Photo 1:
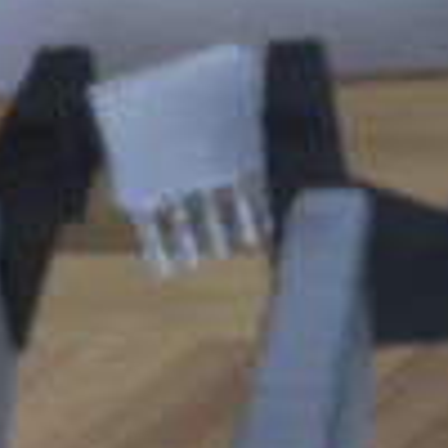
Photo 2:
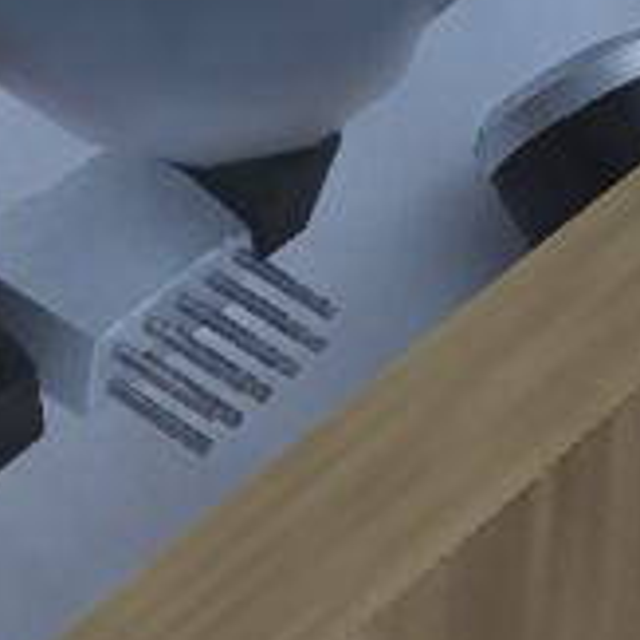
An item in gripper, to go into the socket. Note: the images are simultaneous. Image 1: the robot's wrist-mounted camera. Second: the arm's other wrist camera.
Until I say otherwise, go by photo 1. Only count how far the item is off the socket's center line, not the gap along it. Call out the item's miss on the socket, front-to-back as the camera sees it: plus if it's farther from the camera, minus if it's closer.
-13.3 mm
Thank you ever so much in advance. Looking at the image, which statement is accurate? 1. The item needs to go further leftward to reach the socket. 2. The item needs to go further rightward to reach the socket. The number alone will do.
2
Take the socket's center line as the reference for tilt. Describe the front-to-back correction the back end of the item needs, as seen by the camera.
Leaning toward the camera
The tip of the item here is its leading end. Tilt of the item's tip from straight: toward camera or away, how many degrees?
Toward, 19°
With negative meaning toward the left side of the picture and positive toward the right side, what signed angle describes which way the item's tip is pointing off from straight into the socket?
+10°
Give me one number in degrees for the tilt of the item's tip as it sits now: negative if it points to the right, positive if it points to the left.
-10°
